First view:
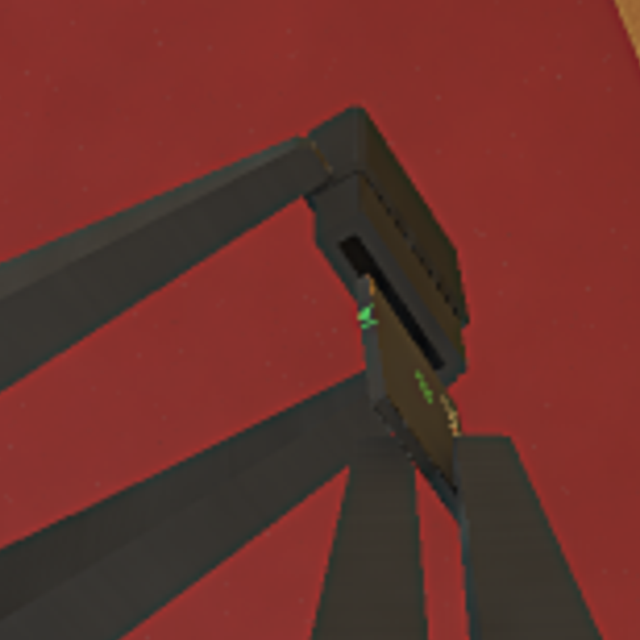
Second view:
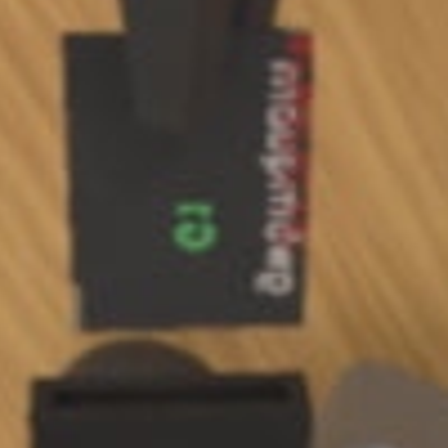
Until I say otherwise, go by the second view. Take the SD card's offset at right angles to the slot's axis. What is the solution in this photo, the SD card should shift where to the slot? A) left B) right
A
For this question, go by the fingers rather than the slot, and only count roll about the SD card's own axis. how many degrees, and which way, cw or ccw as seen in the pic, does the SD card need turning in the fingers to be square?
31° cw
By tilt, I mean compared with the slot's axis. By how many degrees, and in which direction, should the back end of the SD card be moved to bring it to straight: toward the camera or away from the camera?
3°, toward the camera
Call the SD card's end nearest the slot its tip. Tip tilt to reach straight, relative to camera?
3° away from the camera.
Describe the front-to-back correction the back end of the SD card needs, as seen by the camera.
Leaning toward the camera
